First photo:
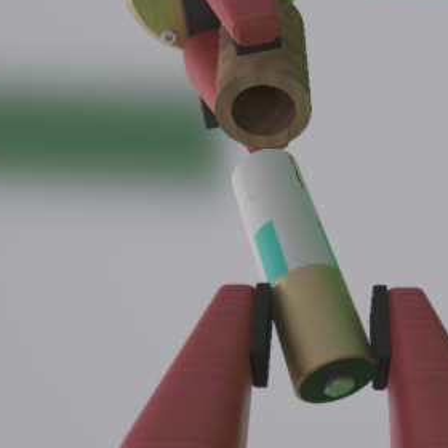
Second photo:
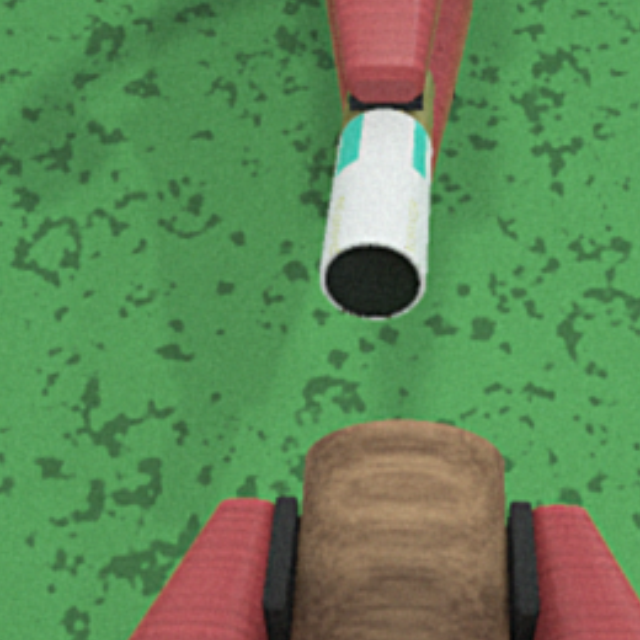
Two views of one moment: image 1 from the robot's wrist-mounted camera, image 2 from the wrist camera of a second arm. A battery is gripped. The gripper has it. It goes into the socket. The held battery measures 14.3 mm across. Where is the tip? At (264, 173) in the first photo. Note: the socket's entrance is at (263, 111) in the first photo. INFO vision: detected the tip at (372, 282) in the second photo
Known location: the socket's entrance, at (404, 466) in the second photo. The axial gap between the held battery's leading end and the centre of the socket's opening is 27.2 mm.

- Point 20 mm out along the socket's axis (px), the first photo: (264, 167)
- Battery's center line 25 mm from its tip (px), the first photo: (296, 263)
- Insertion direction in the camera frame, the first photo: [-0.07, -0.71, 0.70]
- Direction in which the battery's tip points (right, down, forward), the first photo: [-0.30, -0.69, 0.66]
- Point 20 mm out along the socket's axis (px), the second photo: (408, 326)
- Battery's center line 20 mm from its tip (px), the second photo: (381, 193)
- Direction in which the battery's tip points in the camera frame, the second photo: [-0.03, 0.72, -0.69]
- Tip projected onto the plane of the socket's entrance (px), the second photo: (363, 467)
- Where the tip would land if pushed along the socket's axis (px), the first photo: (264, 95)

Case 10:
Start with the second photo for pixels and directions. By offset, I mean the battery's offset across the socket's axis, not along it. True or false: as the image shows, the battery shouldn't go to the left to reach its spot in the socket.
True

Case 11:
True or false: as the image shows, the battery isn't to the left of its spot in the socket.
False

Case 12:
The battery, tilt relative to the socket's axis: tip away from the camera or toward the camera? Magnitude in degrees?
13.0° toward

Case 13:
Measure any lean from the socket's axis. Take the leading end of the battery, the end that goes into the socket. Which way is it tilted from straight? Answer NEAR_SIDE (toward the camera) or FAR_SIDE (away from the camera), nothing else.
NEAR_SIDE

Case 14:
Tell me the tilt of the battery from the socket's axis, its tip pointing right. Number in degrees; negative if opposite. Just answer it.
-1.6

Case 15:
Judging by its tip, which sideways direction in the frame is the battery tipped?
Left

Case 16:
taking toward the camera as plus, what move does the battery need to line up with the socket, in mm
+0.7 mm

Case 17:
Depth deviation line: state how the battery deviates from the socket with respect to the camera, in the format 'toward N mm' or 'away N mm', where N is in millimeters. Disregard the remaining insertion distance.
away 0.7 mm
